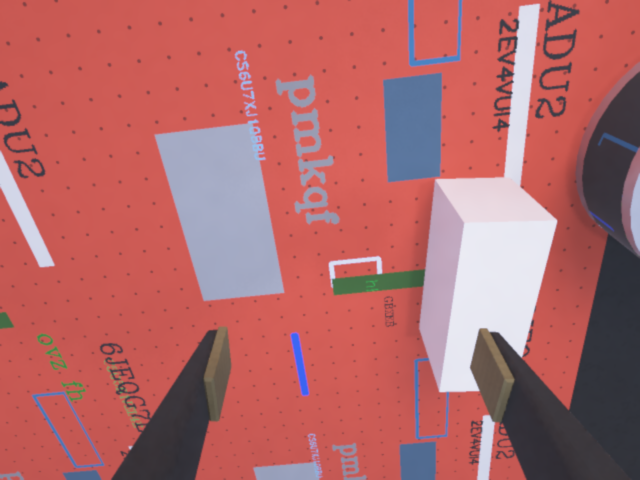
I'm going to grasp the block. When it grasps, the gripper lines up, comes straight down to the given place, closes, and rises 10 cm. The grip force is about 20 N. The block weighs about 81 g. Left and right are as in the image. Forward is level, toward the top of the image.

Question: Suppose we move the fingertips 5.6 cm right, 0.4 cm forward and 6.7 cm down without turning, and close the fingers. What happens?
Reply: It's held firmly, and lifts cleanly.

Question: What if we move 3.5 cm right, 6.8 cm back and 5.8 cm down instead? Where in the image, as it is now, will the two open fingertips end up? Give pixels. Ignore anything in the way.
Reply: (348, 374) and (485, 374)

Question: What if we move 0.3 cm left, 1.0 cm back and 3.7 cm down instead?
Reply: (244, 291) and (425, 292)

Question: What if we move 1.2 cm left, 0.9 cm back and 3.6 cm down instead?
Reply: (213, 291) and (396, 292)

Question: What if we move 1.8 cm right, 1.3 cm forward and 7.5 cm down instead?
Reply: (307, 184) and (464, 186)
